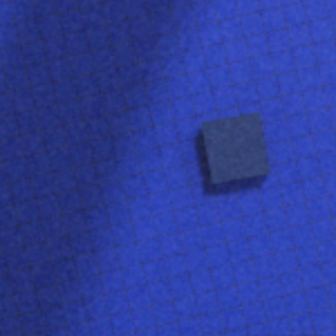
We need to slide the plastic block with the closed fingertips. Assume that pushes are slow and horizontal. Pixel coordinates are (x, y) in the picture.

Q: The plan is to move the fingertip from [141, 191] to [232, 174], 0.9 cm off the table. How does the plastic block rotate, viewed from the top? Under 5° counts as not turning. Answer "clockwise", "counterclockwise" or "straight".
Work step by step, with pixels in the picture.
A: In the picture, it goes mostly right.
The center of mass is at [236, 147].
The push's line passes below the center of mass.
Pushing right, below the center of mass, turns it counterclockwise.
Answer: counterclockwise
